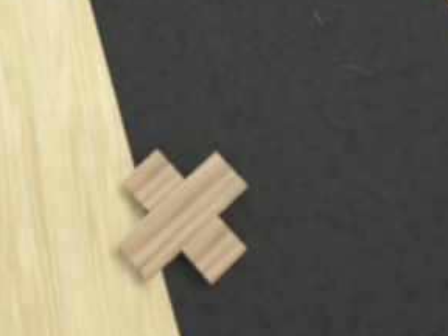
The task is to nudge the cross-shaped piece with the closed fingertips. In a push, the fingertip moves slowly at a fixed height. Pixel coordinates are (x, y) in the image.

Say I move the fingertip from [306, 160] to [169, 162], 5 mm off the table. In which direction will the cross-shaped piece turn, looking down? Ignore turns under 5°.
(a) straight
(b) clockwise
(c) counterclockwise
c
